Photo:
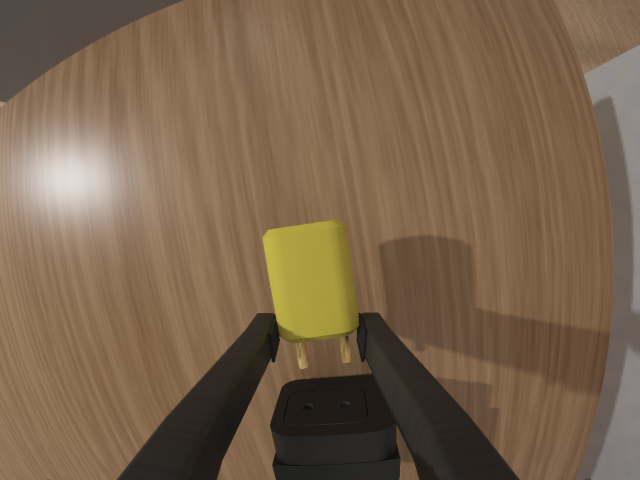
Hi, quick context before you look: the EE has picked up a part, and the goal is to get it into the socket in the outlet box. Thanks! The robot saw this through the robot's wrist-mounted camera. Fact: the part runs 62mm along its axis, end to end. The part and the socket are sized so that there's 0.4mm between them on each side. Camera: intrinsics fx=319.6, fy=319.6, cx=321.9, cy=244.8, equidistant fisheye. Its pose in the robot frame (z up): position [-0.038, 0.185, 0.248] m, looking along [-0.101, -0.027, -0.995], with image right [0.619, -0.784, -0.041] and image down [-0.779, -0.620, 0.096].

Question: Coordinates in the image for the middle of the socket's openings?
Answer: (325, 405)
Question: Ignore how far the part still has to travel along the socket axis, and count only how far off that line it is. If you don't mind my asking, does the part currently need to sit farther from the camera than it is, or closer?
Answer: farther
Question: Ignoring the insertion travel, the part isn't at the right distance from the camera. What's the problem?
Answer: It's too close to the camera.
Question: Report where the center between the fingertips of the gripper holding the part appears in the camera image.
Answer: (318, 327)
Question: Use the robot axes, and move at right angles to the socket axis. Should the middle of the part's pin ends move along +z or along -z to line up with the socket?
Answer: -z
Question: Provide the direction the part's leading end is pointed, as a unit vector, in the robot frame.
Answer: [-0.69, -0.73, 0.01]
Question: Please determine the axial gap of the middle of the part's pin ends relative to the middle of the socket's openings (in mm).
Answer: 30 mm
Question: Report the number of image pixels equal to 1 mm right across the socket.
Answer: 2.0
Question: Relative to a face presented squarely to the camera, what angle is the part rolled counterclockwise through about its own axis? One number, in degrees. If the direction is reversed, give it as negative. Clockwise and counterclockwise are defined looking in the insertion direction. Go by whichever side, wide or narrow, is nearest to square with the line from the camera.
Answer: -3
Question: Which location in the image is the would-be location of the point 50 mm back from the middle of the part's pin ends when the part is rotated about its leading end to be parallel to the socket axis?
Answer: (314, 252)
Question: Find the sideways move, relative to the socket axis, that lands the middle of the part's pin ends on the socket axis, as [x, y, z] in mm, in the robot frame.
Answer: [-2.1, 2.2, -12.2]
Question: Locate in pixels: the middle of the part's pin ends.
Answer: (325, 364)
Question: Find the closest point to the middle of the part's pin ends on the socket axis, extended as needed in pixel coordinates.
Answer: (319, 354)
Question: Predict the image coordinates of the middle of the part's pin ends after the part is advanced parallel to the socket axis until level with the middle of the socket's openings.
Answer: (331, 419)
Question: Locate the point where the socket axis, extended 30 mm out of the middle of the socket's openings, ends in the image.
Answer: (320, 354)
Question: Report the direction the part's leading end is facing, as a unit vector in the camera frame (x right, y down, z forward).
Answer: [0.14, 0.99, 0.08]
